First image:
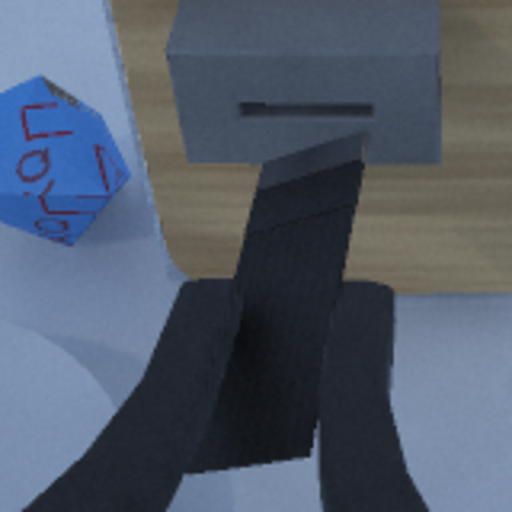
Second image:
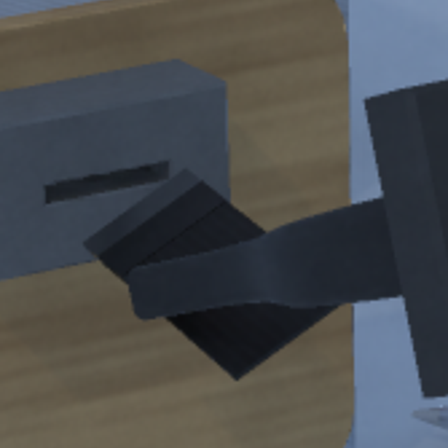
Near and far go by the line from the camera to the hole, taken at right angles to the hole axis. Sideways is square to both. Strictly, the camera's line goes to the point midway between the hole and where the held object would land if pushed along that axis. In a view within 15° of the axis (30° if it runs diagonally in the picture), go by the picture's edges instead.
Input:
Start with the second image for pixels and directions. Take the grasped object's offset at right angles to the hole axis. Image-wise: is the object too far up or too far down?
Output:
Too far down
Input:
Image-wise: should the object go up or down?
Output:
Up
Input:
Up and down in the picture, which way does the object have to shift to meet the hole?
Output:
Up
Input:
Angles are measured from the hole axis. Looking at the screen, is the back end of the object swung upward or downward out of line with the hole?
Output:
downward
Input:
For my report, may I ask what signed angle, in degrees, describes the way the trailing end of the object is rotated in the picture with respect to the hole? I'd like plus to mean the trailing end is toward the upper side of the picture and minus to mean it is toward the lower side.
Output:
-6°
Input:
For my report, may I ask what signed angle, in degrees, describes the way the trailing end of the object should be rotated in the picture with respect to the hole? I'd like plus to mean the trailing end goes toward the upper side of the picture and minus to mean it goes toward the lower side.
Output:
+6°
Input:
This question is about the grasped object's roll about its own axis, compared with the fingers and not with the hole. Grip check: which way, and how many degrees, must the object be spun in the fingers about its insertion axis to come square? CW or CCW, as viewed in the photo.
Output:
CW 29°
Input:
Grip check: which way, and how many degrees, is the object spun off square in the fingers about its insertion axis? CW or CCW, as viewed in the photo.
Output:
CCW 29°
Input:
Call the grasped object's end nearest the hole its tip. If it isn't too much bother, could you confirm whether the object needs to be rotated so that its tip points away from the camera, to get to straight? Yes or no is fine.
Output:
No
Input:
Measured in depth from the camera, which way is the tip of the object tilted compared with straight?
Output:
Away from the camera
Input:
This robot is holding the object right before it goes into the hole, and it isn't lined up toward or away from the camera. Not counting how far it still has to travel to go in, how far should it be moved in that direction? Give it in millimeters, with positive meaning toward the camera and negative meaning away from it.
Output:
+2.0 mm
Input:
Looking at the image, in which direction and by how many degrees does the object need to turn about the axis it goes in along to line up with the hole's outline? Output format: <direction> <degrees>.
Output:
clockwise 28
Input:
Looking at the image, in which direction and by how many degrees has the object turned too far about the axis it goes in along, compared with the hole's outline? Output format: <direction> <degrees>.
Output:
counterclockwise 28
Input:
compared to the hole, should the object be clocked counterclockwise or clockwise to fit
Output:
clockwise
